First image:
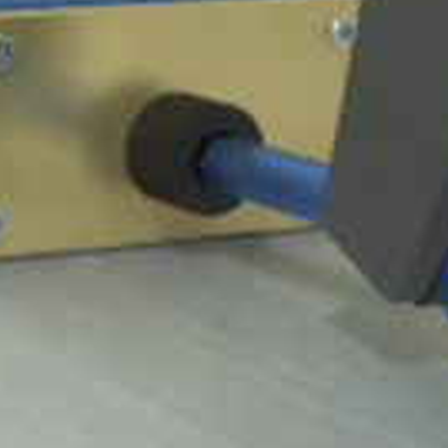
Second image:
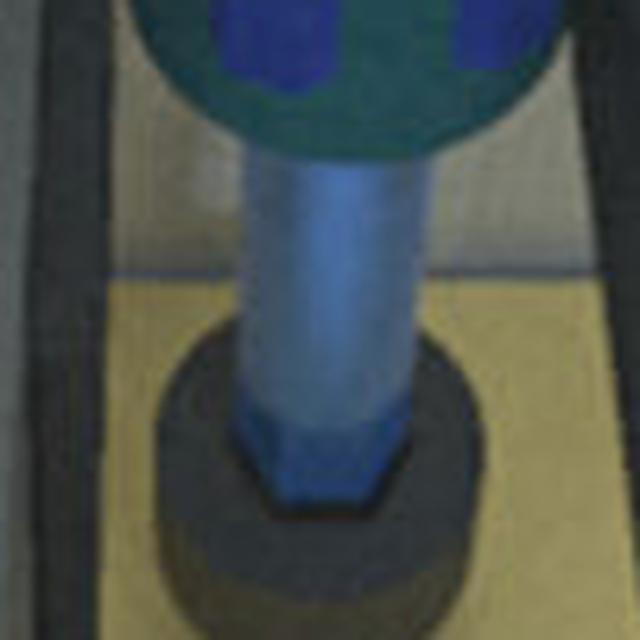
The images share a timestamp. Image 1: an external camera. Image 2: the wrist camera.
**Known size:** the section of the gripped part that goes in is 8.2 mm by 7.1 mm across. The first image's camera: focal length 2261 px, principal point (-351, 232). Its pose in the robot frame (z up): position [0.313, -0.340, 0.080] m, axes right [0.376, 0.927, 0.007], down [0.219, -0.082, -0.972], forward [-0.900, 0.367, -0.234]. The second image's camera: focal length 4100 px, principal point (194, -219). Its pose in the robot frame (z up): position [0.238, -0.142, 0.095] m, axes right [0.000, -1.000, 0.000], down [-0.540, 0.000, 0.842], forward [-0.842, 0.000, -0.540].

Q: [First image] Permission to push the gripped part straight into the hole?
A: Yes. It's lined up and straight, so guide it straight in.
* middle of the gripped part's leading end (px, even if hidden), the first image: (221, 162)
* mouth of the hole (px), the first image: (217, 160)
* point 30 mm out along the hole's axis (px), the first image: (356, 204)
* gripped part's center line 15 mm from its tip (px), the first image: (288, 183)
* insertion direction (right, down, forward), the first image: [-0.38, -0.22, 0.90]
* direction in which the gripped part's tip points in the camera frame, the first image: [-0.38, -0.22, 0.90]
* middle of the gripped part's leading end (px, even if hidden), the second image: (320, 435)
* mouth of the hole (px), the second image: (319, 444)
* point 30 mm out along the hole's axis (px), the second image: (338, 161)
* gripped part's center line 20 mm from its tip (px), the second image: (332, 254)
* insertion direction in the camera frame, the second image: [0.00, 0.54, 0.84]
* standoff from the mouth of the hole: 1.1 mm
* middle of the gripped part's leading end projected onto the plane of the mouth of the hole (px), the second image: (319, 444)
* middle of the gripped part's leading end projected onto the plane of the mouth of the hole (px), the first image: (217, 160)
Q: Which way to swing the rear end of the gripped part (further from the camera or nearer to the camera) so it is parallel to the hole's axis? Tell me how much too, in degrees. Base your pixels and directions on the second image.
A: 0 degrees
